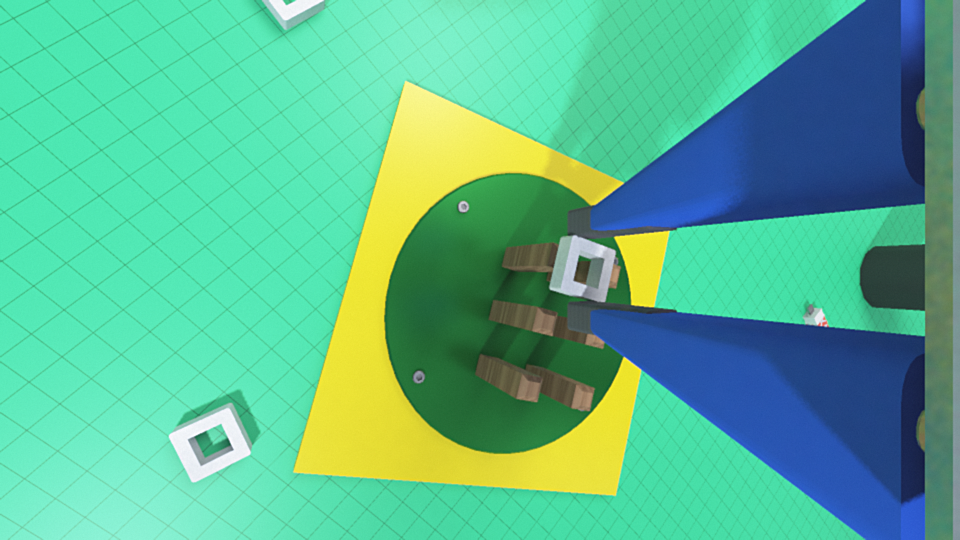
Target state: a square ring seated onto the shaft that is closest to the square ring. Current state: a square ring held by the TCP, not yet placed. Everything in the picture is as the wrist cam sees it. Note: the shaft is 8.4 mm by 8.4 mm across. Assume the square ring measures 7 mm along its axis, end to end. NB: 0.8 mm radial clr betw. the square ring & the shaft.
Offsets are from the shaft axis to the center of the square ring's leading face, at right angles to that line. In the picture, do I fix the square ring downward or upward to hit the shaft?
Fix it upward in the picture.
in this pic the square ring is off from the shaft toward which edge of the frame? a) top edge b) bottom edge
b
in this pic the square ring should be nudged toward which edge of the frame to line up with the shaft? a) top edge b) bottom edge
a
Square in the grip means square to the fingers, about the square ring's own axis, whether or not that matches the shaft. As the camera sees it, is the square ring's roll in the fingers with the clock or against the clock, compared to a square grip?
with the clock
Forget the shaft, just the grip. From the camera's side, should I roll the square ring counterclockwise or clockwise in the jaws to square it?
counterclockwise
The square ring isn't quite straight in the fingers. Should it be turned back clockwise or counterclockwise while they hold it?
It should be turned back counterclockwise, 15 degrees.
